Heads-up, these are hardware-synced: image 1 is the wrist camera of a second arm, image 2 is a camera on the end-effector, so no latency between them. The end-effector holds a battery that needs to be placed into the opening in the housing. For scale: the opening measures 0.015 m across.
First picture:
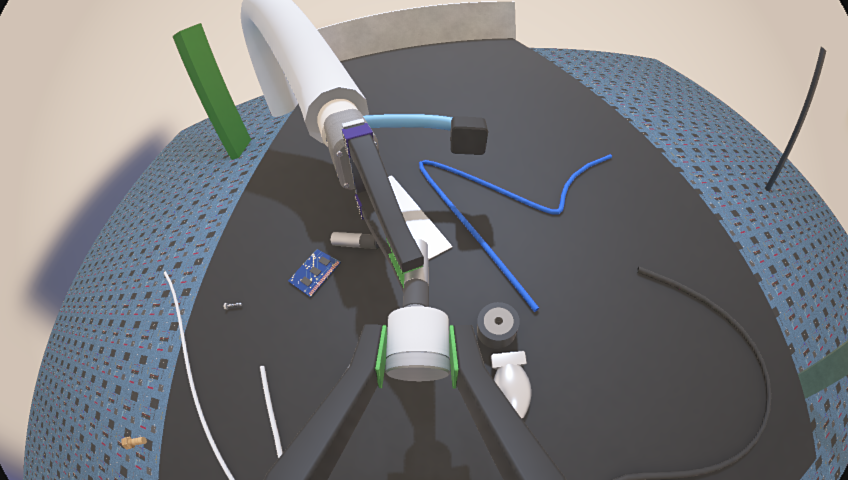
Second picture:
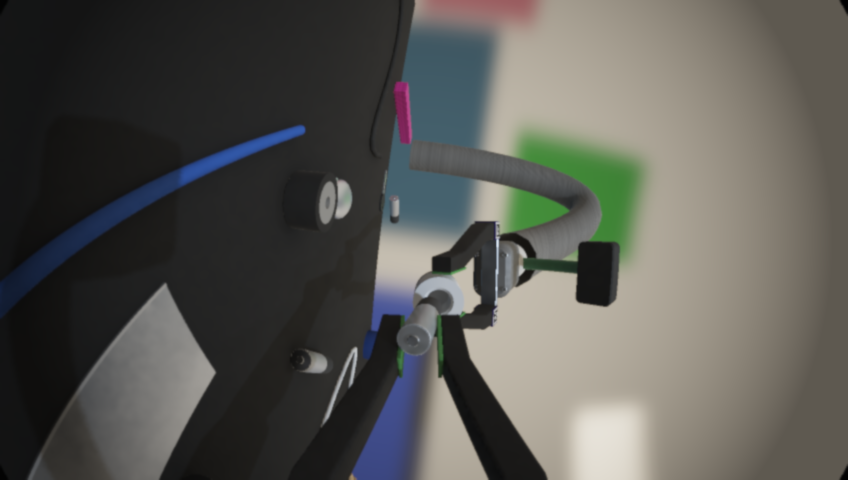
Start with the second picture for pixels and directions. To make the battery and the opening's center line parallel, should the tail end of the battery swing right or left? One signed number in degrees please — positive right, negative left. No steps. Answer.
8

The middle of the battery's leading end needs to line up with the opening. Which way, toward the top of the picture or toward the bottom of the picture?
up

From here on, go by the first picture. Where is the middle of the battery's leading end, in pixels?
(415, 310)

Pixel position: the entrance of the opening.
(418, 319)

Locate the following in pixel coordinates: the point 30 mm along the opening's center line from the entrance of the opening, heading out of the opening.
(418, 270)

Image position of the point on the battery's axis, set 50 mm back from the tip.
(417, 246)

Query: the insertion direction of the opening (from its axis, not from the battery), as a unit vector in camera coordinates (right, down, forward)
[0.00, 0.78, -0.63]

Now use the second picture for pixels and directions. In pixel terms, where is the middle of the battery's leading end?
(429, 308)

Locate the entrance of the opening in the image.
(438, 302)

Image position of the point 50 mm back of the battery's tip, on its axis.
(413, 340)

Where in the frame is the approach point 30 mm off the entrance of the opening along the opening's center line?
(440, 317)

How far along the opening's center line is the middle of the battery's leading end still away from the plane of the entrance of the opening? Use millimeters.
7.6 mm

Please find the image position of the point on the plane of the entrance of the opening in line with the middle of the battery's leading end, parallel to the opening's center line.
(429, 305)

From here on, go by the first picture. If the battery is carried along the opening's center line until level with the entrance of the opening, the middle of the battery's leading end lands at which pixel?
(415, 323)

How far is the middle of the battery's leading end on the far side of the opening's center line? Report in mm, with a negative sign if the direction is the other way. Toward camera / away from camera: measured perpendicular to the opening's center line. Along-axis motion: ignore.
5.4

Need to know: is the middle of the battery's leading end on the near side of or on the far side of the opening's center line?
far side
